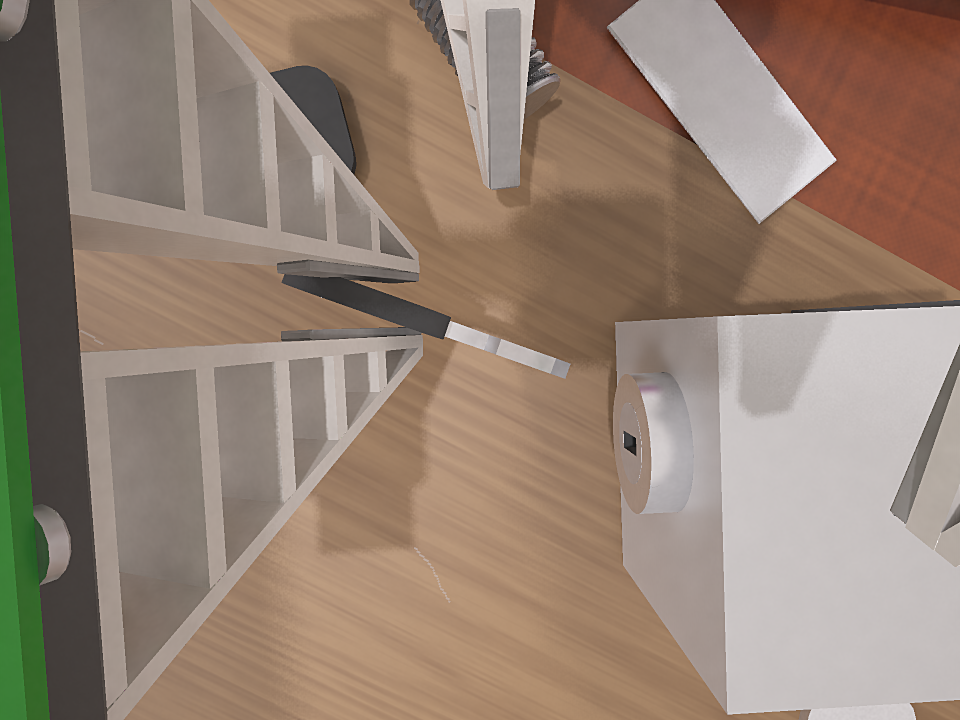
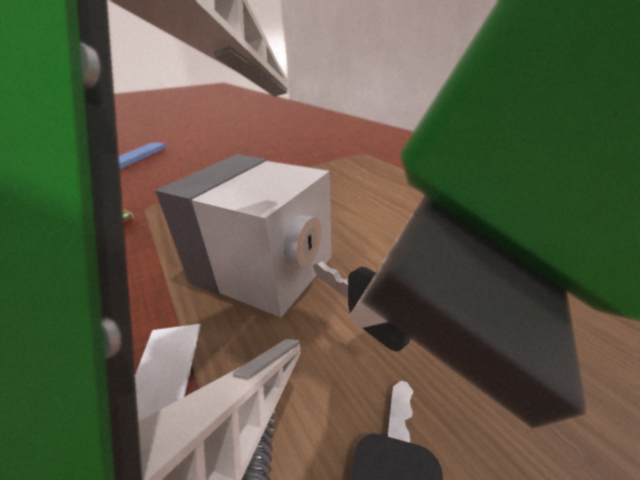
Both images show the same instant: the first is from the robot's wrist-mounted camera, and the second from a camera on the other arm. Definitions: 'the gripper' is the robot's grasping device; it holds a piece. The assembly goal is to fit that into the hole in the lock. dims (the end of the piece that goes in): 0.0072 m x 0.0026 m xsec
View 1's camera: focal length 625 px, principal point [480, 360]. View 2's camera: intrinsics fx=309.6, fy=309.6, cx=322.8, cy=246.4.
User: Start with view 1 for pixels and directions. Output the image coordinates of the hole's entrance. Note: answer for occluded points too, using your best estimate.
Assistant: [630, 442]
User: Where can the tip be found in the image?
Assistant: [566, 370]
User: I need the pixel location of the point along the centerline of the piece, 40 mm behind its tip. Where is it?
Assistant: [332, 288]
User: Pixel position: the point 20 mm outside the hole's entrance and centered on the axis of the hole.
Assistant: [507, 448]
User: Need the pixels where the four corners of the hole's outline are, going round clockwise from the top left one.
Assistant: [623, 430], [636, 437], [636, 456], [624, 447]
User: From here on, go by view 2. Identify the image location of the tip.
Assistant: [315, 266]
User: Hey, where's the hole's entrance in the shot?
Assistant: [309, 242]
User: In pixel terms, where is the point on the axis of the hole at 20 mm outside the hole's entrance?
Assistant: [351, 253]
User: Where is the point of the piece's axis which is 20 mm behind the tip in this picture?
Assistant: [350, 289]
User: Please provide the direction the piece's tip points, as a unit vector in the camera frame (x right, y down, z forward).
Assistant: [-0.64, -0.39, 0.66]
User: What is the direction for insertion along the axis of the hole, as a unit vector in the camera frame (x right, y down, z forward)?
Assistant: [-0.88, -0.24, 0.40]
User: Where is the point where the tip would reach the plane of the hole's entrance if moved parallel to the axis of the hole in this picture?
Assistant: [295, 260]
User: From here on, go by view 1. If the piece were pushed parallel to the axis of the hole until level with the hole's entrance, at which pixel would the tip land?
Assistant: [624, 368]
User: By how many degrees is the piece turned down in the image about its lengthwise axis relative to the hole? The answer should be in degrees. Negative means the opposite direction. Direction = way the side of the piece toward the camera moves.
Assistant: 0.0
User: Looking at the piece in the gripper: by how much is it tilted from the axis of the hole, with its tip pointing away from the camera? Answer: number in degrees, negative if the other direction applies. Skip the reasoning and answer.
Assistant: 4.6
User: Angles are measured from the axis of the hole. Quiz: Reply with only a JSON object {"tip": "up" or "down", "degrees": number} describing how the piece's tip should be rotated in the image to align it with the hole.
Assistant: {"tip": "up", "degrees": 21.6}
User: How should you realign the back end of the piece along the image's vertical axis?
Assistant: Tilt it down
